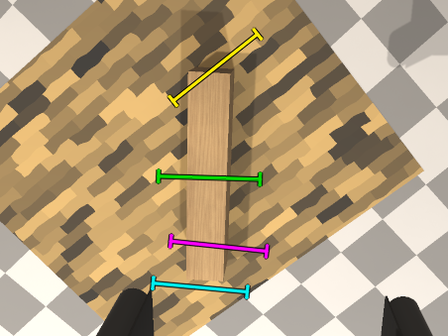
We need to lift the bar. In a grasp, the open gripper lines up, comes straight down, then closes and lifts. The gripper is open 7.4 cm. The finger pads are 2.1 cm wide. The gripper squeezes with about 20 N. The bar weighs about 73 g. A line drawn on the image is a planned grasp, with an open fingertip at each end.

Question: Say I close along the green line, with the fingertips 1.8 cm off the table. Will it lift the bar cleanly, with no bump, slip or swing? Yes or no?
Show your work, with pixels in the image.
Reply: Open fingertips: (158, 176) and (260, 179)
Way in: clear.
The fingers overlap it by 1.0 cm from their tips.
Width at the pads: 2.8 cm
Once gripped, the pads press on it head-on.
Weight: about 73 g
Center of mass: (209, 175), 0.1 cm horizontally from the middle of where it's gripped
The pads can hold that.
Answer: Yes
